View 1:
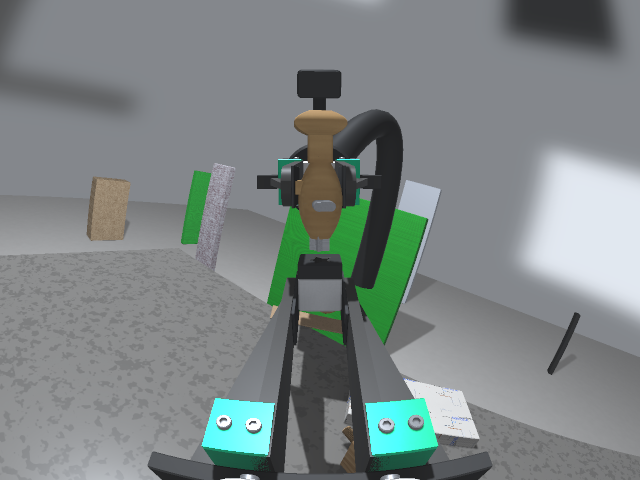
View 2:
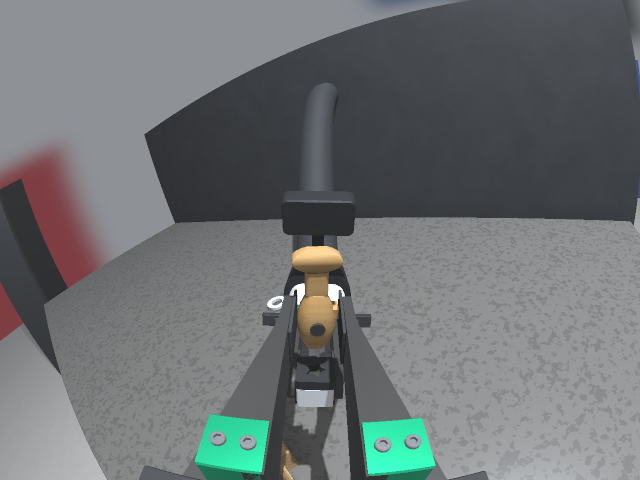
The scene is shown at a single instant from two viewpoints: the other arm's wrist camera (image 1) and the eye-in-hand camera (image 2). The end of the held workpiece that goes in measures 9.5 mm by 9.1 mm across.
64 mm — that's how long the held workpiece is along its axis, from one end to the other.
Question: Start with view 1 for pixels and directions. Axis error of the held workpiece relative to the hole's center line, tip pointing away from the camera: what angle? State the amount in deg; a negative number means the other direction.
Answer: 0
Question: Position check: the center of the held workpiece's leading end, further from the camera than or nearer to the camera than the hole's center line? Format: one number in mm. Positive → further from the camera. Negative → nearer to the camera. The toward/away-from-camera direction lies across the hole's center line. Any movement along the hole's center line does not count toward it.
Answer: -6.8
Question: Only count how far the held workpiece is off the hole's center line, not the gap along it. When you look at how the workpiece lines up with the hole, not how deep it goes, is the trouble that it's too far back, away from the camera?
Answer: No
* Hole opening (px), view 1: (320, 259)
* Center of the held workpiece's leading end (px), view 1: (320, 249)
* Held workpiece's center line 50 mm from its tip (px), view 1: (320, 141)
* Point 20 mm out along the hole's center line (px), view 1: (320, 219)
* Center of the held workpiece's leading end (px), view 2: (315, 352)
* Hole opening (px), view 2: (315, 368)
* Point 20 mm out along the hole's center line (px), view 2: (315, 342)
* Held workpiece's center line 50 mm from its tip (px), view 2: (316, 275)
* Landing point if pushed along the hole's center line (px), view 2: (315, 360)
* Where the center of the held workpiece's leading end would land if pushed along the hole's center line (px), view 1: (320, 263)
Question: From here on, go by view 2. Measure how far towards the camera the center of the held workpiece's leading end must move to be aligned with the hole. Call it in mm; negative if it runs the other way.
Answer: 6.8
